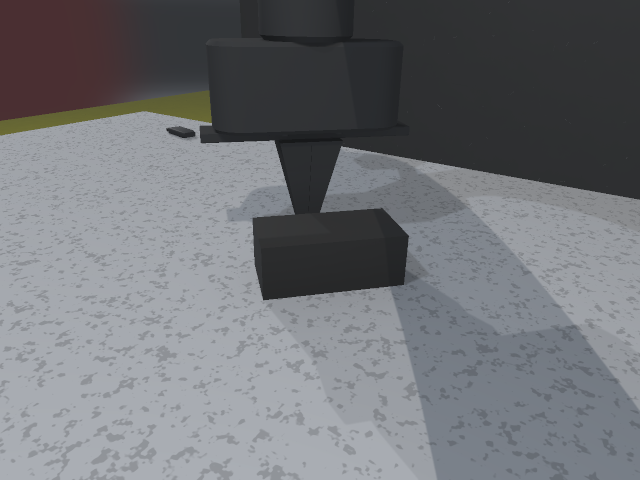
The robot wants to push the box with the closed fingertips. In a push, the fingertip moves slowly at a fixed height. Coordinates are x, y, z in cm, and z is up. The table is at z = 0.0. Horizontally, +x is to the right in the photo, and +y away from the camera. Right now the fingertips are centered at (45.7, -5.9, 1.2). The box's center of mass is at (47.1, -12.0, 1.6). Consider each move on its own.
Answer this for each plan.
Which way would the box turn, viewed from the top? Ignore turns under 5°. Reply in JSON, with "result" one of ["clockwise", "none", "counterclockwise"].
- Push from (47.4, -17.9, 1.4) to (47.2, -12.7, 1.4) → {"result": "none"}
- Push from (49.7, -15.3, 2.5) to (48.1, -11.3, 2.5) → {"result": "counterclockwise"}
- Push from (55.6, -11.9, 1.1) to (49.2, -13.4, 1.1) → {"result": "clockwise"}
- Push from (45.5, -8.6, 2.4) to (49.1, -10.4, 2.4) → {"result": "clockwise"}
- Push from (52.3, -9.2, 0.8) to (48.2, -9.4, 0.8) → {"result": "counterclockwise"}
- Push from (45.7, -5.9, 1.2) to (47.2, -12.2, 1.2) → {"result": "none"}
